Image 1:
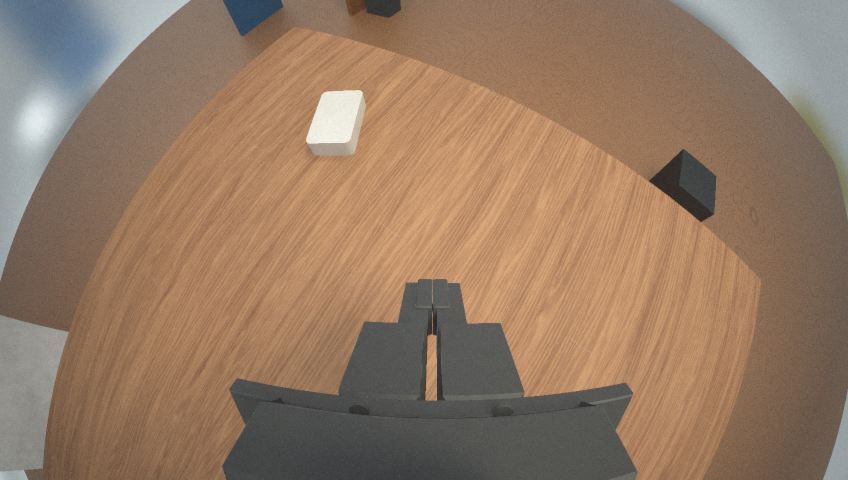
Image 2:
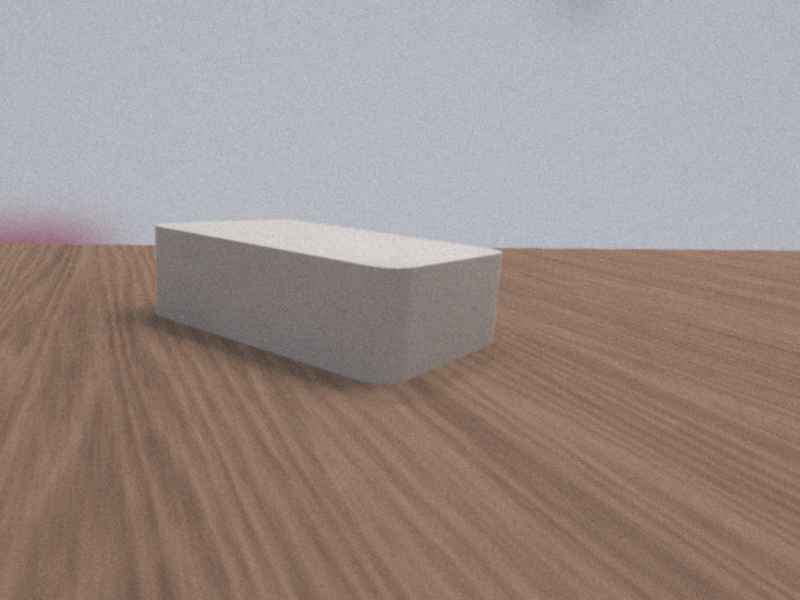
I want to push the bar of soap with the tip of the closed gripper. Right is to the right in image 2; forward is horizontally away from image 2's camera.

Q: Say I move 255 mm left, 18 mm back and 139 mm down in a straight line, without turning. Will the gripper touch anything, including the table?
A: Yes
